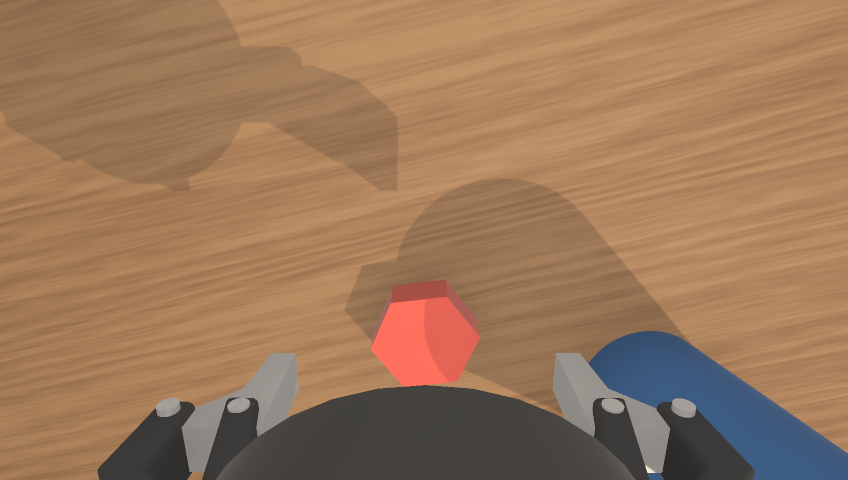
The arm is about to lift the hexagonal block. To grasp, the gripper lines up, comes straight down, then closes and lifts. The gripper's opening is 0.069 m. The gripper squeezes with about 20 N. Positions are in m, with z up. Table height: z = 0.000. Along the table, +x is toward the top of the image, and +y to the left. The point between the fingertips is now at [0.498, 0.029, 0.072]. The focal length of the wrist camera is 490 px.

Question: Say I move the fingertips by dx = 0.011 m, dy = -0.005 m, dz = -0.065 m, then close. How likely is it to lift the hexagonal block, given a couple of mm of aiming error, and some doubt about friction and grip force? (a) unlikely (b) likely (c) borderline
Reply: a
